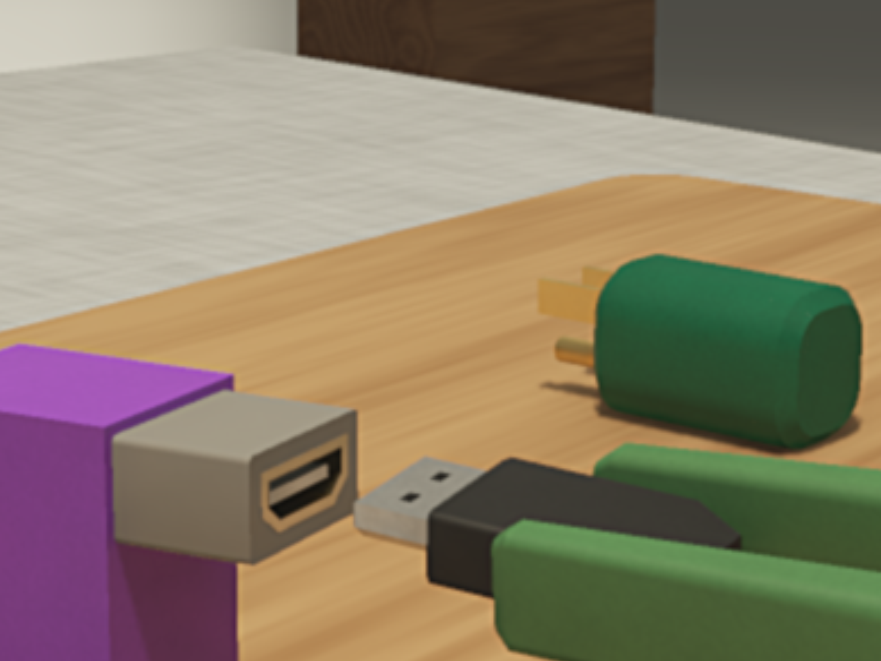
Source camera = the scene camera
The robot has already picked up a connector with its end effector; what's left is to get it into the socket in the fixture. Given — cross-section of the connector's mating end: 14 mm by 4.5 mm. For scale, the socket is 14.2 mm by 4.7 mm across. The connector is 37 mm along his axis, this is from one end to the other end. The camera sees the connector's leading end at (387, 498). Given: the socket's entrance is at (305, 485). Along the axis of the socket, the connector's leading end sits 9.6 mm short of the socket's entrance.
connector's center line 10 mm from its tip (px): (475, 519)
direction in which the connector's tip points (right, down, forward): [-0.93, -0.19, 0.31]
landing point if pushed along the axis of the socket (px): (305, 485)
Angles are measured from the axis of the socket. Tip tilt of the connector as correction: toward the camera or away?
As correction, the tip should be tilted 1.7° away from the camera.
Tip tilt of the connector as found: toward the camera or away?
As found, the tip is tilted 1.7° toward the camera.
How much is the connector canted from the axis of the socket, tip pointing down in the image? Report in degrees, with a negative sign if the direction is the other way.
-4.2
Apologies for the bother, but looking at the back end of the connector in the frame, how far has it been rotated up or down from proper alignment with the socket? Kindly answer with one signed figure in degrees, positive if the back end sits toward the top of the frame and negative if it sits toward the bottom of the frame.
-4.2°
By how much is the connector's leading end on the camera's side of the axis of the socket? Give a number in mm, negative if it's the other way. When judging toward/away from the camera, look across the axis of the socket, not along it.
0.0
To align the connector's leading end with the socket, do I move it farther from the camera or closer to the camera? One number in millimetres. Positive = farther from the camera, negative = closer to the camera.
0.0
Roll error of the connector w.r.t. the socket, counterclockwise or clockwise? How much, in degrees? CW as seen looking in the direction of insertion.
counterclockwise, 4.6 deg
